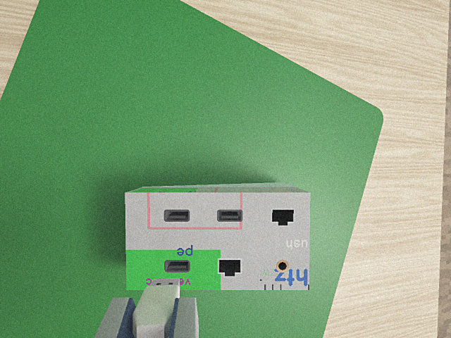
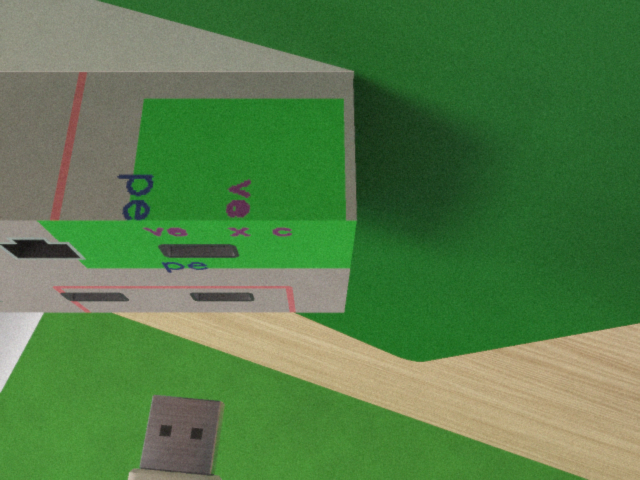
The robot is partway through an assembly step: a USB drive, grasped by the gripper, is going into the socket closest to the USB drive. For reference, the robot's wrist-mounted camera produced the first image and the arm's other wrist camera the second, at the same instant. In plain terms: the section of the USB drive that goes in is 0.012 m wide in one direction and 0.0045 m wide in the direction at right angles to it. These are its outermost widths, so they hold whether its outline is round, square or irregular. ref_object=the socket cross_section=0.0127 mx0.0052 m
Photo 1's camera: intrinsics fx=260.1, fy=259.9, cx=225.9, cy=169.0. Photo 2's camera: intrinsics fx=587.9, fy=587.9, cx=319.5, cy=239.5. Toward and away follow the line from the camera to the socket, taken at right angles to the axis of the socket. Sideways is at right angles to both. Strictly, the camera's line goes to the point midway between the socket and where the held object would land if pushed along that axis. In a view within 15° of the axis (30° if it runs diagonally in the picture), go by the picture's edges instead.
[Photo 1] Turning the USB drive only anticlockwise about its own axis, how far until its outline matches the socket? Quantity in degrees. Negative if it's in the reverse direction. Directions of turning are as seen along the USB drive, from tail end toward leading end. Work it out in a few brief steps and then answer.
Across its leading end, its midline runs from (153, 283) to (179, 282)
Matched to the socket, that would run from (153, 283) to (179, 282)
So it's rolled about 0°
So: 0
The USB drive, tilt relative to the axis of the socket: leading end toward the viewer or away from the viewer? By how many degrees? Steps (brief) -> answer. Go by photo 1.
If it were straight, the USB drive would be seen about 28° from end-on
It's seen about 25° from end-on
Its tail end leans 28 - 25 = 3° toward the viewer, so its leading end points away from the viewer
So: away, 3°
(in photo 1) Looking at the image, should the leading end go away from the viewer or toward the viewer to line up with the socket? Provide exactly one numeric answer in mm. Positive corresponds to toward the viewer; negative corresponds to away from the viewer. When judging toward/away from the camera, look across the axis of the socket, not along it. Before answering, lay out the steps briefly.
Photo 1: leading end at (166, 283), socket at (177, 266)
Photo 2: leading end at (189, 398), socket at (199, 251)
Let g be the gap along the axis, d the offset away from photo 1's camera, and s the offset to the right in photo 1
s ≈ -1.2 mm
In photo 1 it looks 8.6 mm out along the axis: 0.41 g + 0.91 d + 0.01 s = 8.6
In photo 2 it looks 26.0 mm out along the axis: 0.93 g - 0.36 d - 0.08 s = 26.0
Solving: g = 26.8 mm, d = -2.6 mm
So: -2.6
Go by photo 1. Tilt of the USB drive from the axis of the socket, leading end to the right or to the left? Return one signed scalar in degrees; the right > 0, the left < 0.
-4
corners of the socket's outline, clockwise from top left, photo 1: (165, 261), (188, 261), (188, 270), (166, 270)
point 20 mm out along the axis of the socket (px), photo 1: (169, 282)
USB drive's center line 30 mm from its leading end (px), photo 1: (154, 321)
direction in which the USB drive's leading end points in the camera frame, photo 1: [-0.09, 0.00, 1.00]
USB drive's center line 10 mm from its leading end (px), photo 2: (179, 459)
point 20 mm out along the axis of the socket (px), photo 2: (190, 356)
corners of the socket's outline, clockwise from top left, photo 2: (162, 245), (231, 245), (234, 256), (168, 256)
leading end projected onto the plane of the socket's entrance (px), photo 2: (201, 256)
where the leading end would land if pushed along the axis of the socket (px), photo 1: (177, 260)
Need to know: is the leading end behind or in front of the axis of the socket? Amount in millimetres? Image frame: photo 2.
behind, 3.0 mm
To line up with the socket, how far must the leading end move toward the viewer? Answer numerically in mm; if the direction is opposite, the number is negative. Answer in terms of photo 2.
3.0
